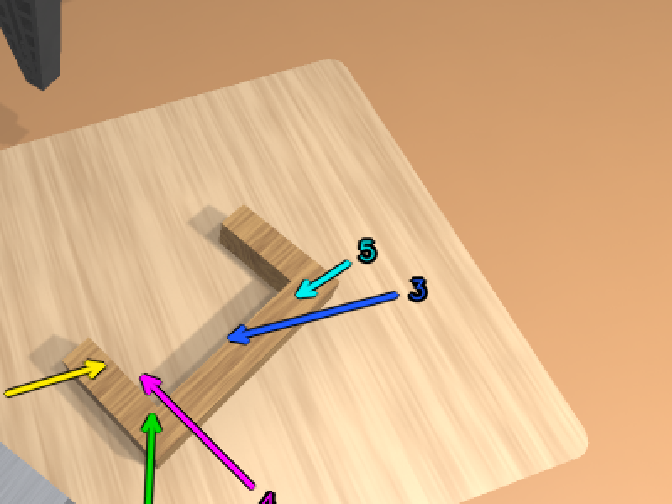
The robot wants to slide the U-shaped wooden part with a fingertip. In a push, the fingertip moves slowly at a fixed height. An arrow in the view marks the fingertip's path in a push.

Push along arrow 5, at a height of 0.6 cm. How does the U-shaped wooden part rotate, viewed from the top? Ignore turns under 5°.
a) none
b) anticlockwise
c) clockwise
a

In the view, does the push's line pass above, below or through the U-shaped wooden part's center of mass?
Through it

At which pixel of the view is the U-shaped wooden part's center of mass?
[217, 341]

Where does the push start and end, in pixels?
From [348, 263] to [299, 294]
